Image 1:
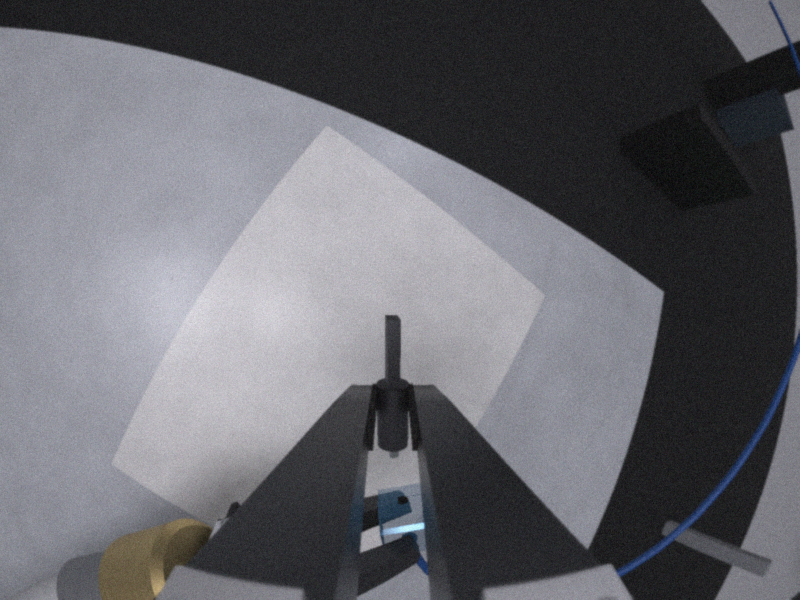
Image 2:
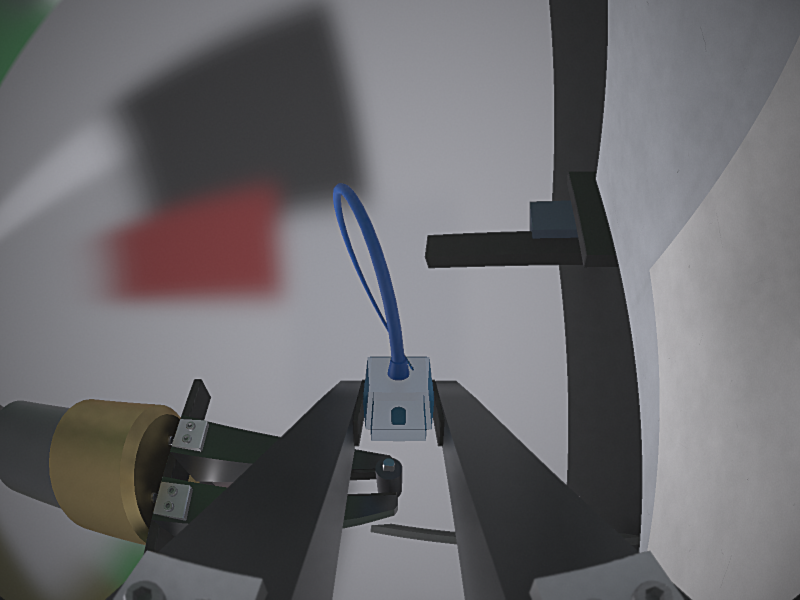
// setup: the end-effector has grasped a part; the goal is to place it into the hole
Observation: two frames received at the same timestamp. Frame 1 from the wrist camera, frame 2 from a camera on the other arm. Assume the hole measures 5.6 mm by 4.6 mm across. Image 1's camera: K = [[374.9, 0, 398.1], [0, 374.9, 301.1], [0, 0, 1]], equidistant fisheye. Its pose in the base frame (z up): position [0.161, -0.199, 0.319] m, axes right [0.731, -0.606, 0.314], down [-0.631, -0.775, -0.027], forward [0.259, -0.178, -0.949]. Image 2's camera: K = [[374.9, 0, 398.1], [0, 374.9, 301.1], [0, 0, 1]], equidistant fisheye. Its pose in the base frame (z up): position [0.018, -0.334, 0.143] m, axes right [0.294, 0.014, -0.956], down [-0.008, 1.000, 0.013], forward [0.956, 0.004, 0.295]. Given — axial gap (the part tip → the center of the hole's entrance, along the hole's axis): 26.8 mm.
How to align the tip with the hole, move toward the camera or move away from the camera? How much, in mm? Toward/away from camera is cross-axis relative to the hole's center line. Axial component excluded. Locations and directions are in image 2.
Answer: 0 mm

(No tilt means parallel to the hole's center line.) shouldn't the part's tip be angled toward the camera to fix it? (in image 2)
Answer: no

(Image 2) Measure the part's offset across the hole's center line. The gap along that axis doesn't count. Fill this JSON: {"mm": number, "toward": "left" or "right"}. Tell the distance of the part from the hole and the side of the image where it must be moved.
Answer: {"mm": 4, "toward": "right"}

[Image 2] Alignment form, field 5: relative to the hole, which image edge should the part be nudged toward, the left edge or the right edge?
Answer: Right edge
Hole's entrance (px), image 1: (402, 500)
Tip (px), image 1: (392, 454)
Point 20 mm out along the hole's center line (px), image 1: (394, 462)
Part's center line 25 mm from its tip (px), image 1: (392, 395)
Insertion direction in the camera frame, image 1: [0.14, 0.97, 0.18]
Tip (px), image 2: (388, 463)
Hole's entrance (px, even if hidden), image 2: (398, 421)
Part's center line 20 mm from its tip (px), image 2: (389, 482)
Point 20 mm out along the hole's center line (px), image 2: (398, 453)
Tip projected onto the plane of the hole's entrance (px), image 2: (387, 421)
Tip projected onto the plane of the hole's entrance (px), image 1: (402, 506)
